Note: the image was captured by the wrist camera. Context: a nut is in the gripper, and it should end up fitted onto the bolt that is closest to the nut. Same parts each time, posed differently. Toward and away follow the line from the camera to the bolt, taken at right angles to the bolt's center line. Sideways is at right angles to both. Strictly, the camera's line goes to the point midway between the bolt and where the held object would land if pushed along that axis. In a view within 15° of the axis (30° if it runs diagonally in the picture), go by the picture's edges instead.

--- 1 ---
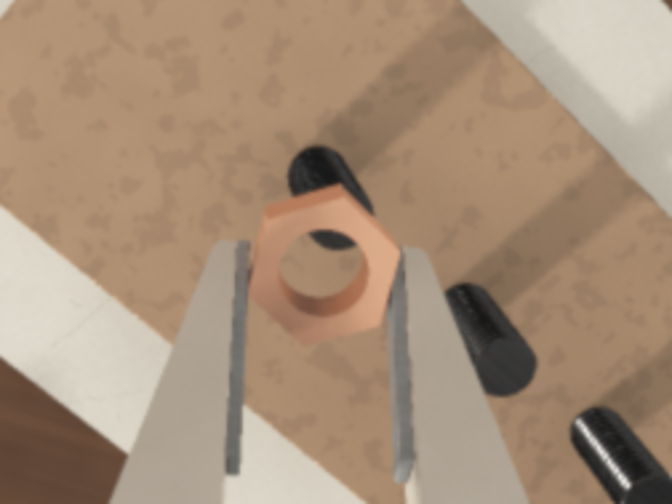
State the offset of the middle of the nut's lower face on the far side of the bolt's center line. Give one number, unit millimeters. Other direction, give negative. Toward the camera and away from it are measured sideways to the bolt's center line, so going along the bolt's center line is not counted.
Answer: -2.6

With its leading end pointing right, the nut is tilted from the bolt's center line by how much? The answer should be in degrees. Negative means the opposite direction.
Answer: +2

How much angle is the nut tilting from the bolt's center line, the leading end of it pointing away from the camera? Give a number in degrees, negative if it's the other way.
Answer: +6

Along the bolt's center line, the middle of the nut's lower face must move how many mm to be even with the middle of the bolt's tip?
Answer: 15.3 mm

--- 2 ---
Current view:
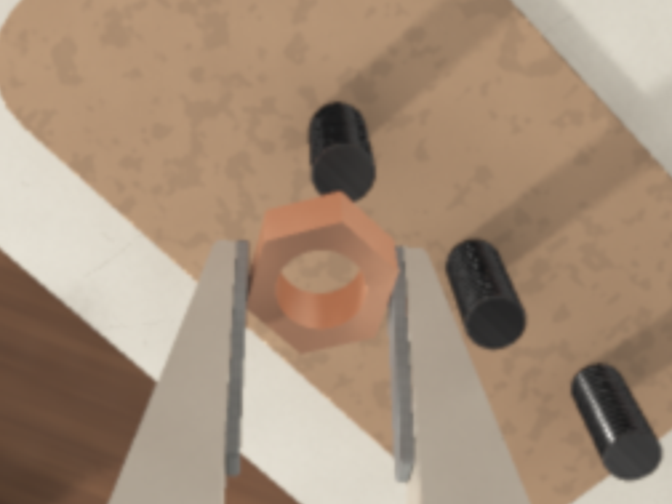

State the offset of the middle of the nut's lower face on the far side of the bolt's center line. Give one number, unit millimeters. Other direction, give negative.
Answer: -0.8

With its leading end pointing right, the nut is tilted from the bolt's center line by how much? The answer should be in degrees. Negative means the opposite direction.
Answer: +1

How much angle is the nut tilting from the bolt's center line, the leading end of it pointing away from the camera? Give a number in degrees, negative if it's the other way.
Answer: -6

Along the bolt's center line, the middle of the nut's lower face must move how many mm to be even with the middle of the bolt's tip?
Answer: 26.5 mm
